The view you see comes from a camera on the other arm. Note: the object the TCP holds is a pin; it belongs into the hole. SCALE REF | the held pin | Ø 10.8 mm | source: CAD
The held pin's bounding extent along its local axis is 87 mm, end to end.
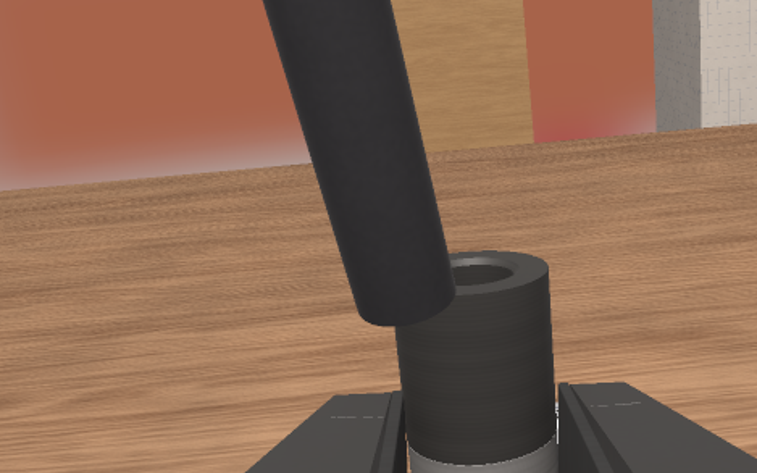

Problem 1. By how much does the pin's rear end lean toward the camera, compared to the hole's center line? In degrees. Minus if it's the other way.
15
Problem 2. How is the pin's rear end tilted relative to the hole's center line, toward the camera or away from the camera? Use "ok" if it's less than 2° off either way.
toward
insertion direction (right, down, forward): [0.06, 0.95, 0.32]
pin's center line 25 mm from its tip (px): [346, 72]
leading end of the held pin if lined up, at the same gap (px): [467, 251]
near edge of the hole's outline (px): [471, 283]
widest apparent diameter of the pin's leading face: 101 px
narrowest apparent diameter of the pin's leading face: 52 px
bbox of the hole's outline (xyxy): [424, 259, 513, 284]
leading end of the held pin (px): [406, 297]
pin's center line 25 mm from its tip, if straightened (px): [380, 55]
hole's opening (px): [469, 271]
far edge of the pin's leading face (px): [404, 272]
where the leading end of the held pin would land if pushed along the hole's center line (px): [409, 320]
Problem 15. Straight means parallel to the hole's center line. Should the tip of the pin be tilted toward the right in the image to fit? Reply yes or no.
no
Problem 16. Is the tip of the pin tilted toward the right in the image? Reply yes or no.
yes
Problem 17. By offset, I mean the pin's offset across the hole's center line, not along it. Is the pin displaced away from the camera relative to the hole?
No
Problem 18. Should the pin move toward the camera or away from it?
away
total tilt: 17°
